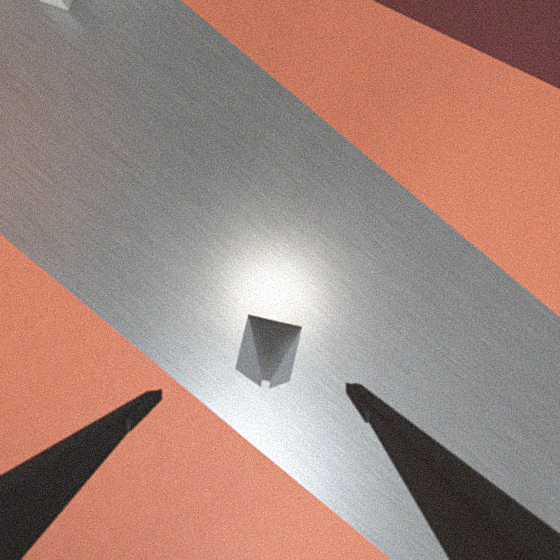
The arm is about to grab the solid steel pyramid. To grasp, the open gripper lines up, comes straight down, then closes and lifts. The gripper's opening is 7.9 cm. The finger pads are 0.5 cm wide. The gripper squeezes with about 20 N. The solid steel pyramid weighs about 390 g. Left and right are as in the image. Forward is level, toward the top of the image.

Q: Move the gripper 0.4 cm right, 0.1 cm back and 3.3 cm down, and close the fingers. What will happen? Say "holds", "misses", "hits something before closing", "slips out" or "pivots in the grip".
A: holds

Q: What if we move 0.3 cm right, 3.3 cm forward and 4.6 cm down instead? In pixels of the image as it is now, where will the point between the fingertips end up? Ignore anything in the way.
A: [264, 306]

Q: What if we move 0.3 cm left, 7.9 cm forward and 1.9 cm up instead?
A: [242, 195]

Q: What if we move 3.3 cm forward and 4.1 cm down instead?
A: [259, 307]

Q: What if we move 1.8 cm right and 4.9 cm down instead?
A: [289, 360]

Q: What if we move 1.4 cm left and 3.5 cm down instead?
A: [234, 367]

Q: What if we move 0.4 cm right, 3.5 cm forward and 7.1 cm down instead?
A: [267, 301]

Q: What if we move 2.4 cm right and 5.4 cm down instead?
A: [299, 358]

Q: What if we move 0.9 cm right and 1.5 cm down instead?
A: [275, 379]
